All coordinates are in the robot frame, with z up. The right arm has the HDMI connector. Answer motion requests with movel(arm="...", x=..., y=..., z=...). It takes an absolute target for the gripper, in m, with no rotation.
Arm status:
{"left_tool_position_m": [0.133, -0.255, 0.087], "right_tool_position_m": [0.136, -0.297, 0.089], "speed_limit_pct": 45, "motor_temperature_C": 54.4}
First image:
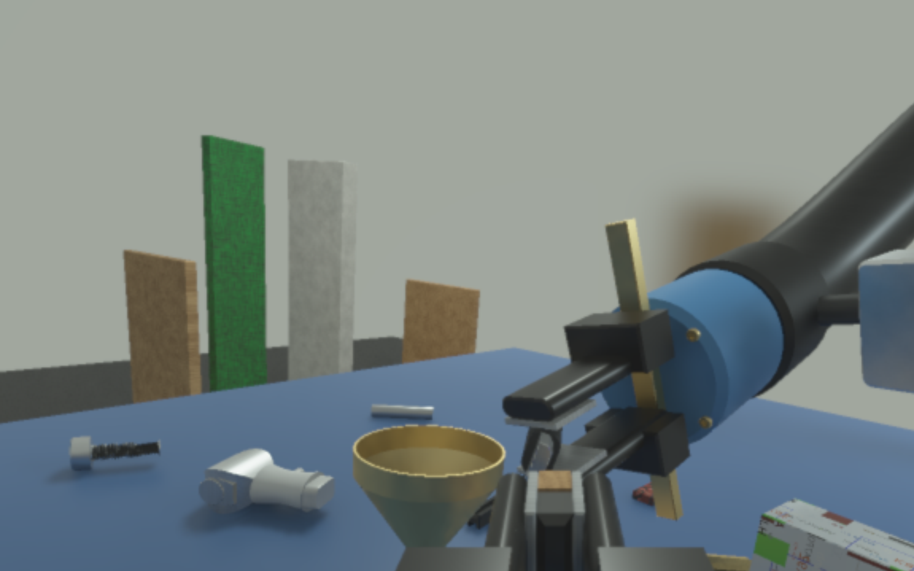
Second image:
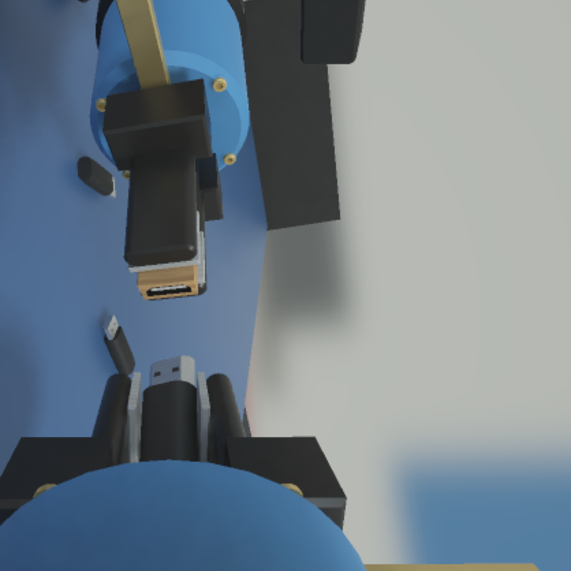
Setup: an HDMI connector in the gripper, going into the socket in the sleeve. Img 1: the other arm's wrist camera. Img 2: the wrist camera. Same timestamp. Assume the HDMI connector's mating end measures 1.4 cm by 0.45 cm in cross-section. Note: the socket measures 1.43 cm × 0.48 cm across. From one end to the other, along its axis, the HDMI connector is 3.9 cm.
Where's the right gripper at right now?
[0.136, -0.297, 0.089]
